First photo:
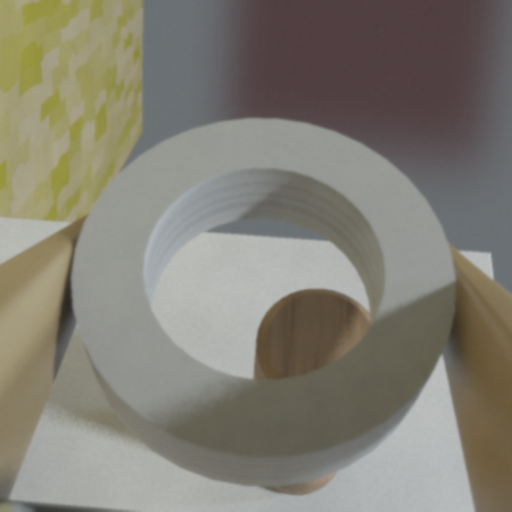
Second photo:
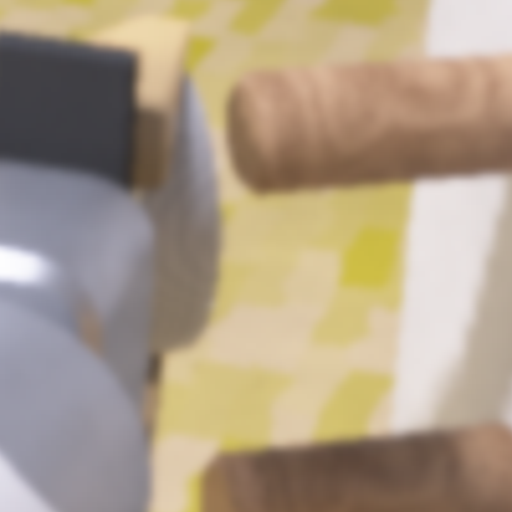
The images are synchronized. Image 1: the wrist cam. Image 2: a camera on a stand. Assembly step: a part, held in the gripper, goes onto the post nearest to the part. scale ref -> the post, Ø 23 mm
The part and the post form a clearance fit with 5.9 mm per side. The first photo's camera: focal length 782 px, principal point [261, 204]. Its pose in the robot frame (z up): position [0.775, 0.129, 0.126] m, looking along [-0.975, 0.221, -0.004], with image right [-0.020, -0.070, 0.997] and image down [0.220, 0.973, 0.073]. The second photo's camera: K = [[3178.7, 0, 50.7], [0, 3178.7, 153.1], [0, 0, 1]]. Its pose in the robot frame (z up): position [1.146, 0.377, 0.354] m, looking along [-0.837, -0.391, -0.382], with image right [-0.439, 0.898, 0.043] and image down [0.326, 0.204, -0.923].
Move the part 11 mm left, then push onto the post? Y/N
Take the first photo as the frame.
No. That move goes the wrong way. Shift the part 11 mm right. Then slide it straight on.
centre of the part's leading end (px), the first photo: [261, 309]
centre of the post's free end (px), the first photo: [321, 340]
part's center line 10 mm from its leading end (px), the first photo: [263, 279]
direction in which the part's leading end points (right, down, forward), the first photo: [-0.04, 0.56, 0.83]
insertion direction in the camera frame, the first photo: [-0.04, 0.56, 0.83]
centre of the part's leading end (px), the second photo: [169, 199]
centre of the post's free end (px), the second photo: [242, 134]
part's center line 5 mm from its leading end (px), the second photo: [143, 201]
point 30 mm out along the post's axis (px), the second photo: [85, 146]
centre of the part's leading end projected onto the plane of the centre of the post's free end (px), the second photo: [242, 193]
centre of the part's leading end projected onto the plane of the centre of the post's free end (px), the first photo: [258, 345]
